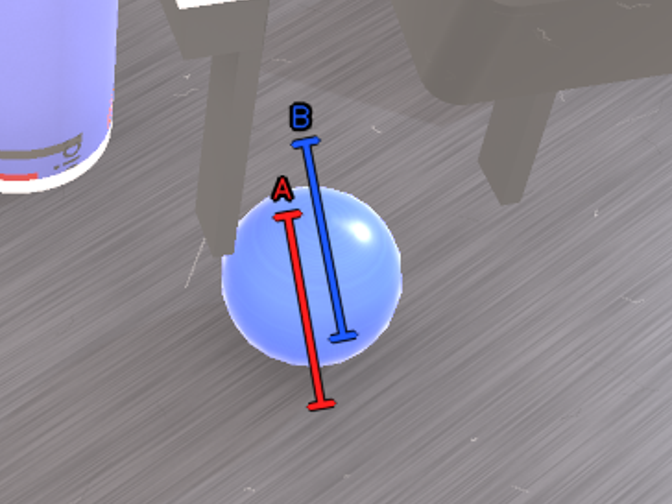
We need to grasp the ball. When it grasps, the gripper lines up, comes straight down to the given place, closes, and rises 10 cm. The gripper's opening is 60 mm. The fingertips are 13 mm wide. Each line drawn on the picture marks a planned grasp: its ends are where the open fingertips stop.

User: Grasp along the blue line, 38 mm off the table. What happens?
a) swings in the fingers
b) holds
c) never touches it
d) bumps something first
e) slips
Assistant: e
